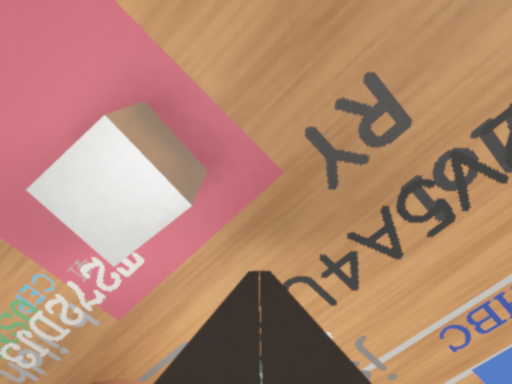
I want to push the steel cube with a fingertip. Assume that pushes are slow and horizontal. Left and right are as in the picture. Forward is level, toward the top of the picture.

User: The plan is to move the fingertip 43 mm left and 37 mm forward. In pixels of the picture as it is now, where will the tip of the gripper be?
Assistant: [123, 186]

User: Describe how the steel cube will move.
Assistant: It slides along with almost no turn.

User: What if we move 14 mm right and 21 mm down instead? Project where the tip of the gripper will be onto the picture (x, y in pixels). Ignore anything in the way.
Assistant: [293, 251]

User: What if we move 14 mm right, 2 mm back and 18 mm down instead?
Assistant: [292, 260]
